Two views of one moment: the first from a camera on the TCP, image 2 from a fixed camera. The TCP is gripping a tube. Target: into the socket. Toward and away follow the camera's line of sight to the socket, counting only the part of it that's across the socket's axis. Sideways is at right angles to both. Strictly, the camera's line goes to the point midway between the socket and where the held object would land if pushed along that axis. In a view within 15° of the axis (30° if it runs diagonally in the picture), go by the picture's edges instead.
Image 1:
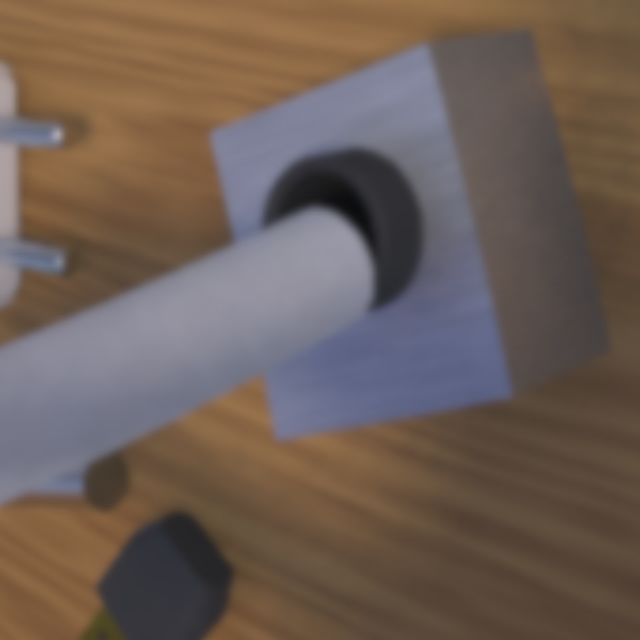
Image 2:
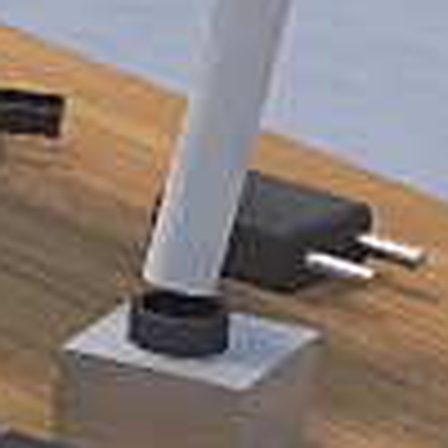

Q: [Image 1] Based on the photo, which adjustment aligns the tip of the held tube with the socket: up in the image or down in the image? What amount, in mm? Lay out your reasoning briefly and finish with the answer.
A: Tip at [326, 268], socket at [319, 239]
Gap along the axis ≈ 2.5 mm
Pushed straight in, it lands at [340, 264]
Its miss has a component of 29.5 px down in the image
Scale that way ≈ 9.36 px/mm
Offset = 29.5 / 9.36 = 3.2 mm
So: Up, 3.2 mm

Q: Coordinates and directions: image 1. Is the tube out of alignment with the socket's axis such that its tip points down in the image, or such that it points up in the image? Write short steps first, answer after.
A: Tip at [326, 268]
30 mm back along its center line: [110, 375]
If it were straight, that would be at [114, 319]
The difference has a component of 54.5 px down in the image
At about 10.66 px/mm, that's 54.5 / 10.66 = 5.1 mm
Its back end leans asin(5.1 / 30) = 10° that way, so its tip points up in the image
So: Up

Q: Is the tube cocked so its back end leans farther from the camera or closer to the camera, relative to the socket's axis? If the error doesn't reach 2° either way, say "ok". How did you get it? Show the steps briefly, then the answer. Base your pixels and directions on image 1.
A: If it were straight, the tube would be seen about 41° from end-on
It's seen about 47° from end-on
Its back end leans 47 - 41 = 6° farther from the camera, so its tip points closer to the camera
So: Farther

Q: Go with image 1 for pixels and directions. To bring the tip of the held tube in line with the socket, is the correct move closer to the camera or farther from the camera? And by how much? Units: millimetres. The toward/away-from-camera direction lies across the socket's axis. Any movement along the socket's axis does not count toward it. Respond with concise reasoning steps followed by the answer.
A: Image 1: tip at [326, 268], socket at [319, 239]
Image 2: tip at [178, 284], socket at [181, 304]
Let g be the gap along the axis, d the offset away from image 1's camera, and s the offset downward in image 1
s ≈ 3.1 mm
In image 1 it looks -0.1 mm out along the axis: 0.66 g + 0.75 d - 0.01 s = -0.1
In image 2 it looks 3.5 mm out along the axis: 0.95 g - 0.12 d + 0.3 s = 3.5
Solving: g = 2.4 mm, d = -2.2 mm
So: Farther, 2.2 mm
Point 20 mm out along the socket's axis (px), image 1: [188, 269]
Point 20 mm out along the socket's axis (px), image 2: [193, 197]
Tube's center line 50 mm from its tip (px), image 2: [250, 13]
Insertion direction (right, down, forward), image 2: [-0.12, 0.94, 0.32]
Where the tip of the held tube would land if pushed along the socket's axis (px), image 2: [177, 297]
